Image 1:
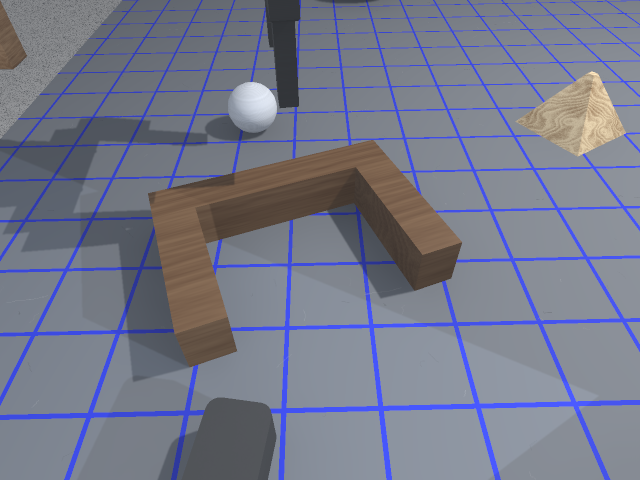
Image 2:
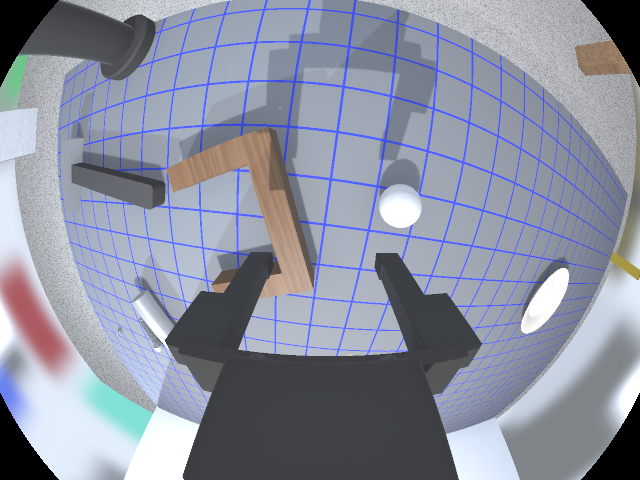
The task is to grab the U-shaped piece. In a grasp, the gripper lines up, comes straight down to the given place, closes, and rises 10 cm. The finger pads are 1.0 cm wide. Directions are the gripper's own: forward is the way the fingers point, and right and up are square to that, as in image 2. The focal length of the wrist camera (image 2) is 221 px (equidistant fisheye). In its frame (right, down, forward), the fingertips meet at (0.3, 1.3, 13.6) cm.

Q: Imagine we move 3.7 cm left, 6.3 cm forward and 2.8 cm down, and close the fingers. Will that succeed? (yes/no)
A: yes

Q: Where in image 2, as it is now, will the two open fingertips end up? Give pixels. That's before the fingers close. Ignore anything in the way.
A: (252, 254) and (318, 255)

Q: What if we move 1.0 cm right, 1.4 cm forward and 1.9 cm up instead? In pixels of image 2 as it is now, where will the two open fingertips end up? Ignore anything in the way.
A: (291, 224) and (388, 225)

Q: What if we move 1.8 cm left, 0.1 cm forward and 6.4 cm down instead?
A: (260, 329) and (341, 332)

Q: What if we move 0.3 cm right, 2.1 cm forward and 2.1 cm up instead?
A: (282, 217) and (375, 218)

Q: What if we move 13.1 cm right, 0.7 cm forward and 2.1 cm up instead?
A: (464, 227) and (518, 229)

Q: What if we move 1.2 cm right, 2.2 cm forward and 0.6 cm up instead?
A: (296, 237) and (386, 238)

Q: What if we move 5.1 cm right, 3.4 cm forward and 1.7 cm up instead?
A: (350, 217) and (429, 219)

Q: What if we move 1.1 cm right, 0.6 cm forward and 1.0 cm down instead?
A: (293, 269) and (388, 269)

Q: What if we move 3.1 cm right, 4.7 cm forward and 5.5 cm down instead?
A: (322, 290) and (389, 289)
